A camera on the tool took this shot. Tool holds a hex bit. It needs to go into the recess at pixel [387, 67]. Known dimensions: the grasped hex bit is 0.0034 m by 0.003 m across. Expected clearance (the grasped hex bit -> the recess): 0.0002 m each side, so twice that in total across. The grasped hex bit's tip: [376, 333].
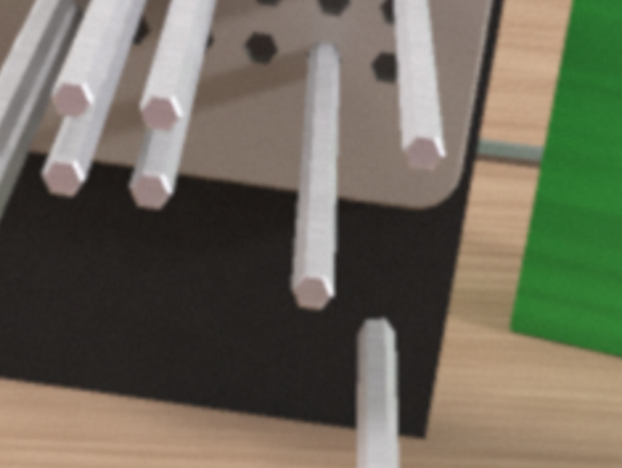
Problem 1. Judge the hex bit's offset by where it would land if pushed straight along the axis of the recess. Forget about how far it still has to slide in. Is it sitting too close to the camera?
No
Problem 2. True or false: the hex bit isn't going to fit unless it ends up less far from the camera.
True
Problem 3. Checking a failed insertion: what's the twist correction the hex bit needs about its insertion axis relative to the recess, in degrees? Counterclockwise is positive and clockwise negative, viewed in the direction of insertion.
-9.9°
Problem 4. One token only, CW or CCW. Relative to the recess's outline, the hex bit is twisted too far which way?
CCW
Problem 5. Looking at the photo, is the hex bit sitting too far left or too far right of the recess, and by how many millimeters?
Too far left, 2 mm
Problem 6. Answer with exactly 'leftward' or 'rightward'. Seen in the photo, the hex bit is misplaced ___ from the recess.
leftward
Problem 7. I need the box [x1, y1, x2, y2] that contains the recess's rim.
[370, 51, 404, 83]
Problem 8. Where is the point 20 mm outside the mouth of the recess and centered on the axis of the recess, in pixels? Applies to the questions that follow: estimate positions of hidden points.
[389, 116]
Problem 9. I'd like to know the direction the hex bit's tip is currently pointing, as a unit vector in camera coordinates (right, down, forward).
[-0.01, -0.40, 0.92]
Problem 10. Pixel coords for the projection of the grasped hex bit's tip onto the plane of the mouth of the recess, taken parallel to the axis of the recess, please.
[373, 175]
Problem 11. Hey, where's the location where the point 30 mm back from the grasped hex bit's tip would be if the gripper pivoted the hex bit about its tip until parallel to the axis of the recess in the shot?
[378, 459]
